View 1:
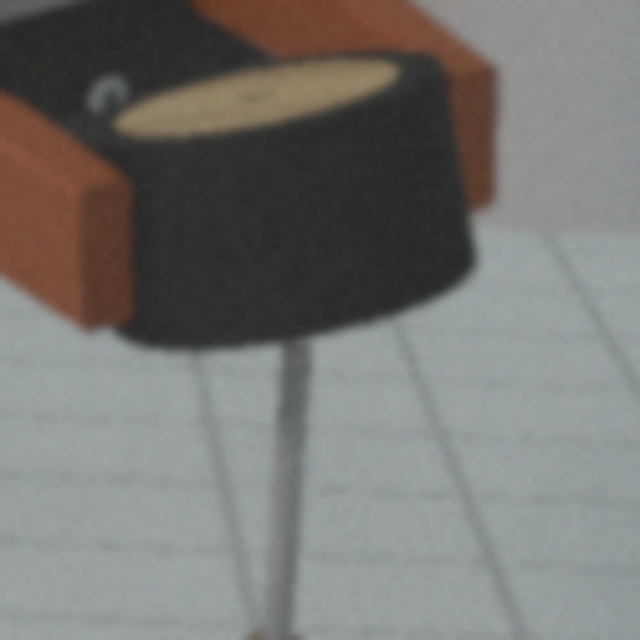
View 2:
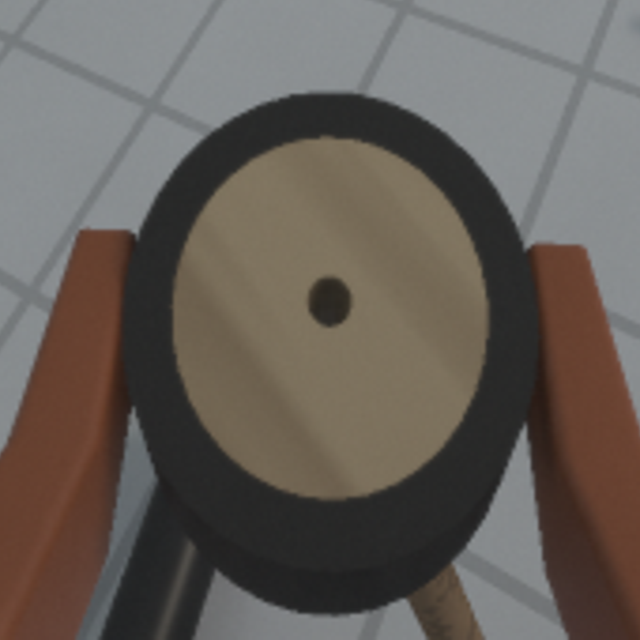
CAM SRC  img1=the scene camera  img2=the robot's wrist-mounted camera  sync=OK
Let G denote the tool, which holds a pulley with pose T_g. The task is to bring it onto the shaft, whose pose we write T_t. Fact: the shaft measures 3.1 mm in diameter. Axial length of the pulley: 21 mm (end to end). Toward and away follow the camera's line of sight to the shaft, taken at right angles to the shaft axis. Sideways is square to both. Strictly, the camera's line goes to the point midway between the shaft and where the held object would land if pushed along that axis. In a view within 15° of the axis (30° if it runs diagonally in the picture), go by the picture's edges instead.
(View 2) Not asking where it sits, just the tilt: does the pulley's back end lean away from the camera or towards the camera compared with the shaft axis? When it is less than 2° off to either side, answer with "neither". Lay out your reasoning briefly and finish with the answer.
Leading end at (328, 371)
20 mm back along its center line: (329, 306)
If it were straight, that would be at (284, 276)
The difference has a component of 46.5 px towards the camera
At about 10.92 px/mm, that's 46.5 / 10.92 = 4.3 mm
Its back end leans asin(4.3 / 20) = 12° that way, so its leading end points away from the camera
So: Towards
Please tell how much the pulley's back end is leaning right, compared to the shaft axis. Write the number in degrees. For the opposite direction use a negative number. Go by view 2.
+7
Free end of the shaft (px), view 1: (297, 346)
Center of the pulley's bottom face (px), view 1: (295, 299)
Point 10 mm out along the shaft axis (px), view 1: (304, 250)
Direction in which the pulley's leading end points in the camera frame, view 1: [0.20, 0.95, 0.23]
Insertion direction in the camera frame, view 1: [-0.04, 0.97, 0.26]
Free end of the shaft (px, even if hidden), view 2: (338, 379)
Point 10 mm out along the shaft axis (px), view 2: (318, 335)
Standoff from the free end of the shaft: 4.6 mm
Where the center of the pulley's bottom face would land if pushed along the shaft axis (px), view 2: (337, 391)
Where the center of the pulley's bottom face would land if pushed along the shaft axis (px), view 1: (291, 343)
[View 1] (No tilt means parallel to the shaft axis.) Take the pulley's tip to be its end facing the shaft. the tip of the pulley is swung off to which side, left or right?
right
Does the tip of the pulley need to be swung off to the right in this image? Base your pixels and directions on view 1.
No.
